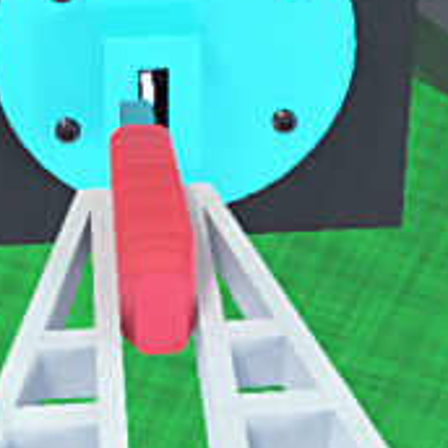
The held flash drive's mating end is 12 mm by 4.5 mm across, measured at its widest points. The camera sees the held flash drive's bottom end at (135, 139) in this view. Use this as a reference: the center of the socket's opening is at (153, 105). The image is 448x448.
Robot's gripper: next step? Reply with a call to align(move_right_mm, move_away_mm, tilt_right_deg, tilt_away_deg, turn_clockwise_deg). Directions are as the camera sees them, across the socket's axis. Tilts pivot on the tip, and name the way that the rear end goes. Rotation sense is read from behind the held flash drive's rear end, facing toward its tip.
align(3.2, 0.6, -1, 6, 0)
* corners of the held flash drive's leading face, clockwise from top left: (118, 99), (150, 98), (152, 178), (120, 180)
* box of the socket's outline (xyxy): [137, 67, 170, 142]
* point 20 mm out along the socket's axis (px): (163, 174)
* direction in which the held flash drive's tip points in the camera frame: [-0.07, -0.22, 0.97]
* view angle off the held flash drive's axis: 22°
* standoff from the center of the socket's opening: 10.8 mm
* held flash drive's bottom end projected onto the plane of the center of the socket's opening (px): (132, 104)
